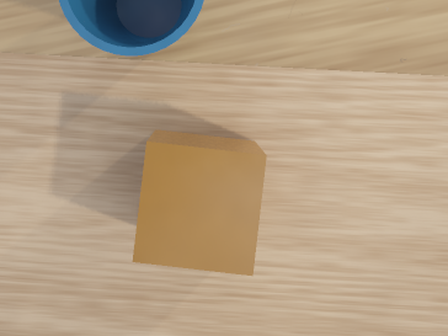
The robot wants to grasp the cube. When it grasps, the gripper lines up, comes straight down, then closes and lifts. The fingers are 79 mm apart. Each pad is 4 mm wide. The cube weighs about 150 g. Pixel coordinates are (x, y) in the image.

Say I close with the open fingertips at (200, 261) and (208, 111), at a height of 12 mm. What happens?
It's held firmly, and lifts cleanly.
